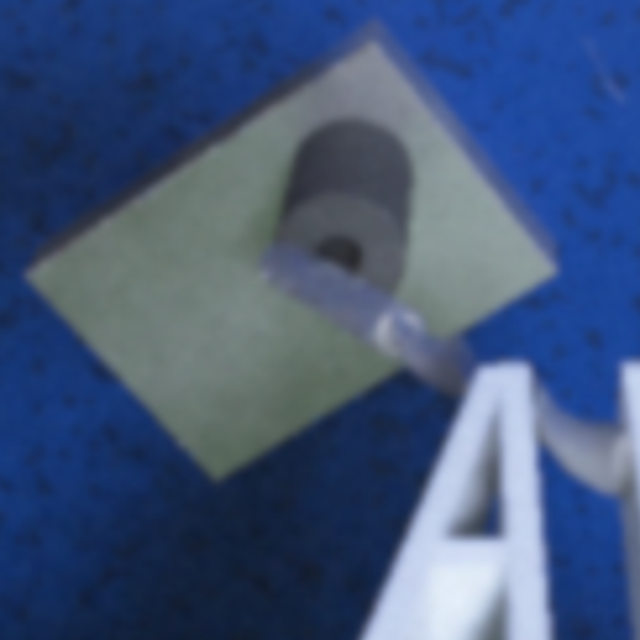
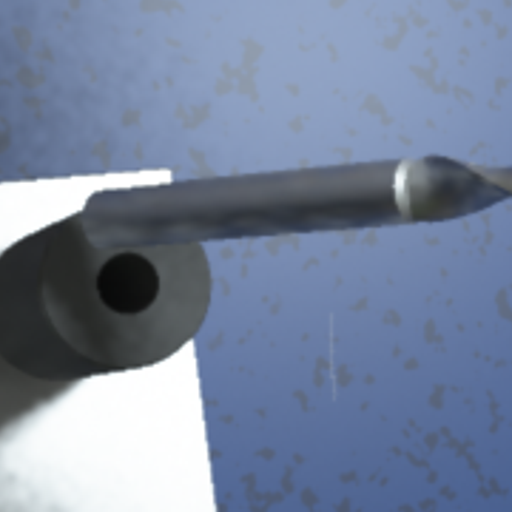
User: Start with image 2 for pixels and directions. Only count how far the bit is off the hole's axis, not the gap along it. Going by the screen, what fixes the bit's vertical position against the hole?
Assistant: Bring it lower
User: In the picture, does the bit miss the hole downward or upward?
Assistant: It misses upward in the picture.
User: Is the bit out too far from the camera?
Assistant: No
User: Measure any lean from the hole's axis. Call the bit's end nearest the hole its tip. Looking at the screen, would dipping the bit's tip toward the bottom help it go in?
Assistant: Yes
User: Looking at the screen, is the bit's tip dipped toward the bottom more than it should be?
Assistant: No
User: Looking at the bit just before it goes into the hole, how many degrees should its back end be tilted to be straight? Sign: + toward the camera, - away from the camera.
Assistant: +30°
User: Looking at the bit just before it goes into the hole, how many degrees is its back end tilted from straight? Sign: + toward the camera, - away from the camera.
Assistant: -30°
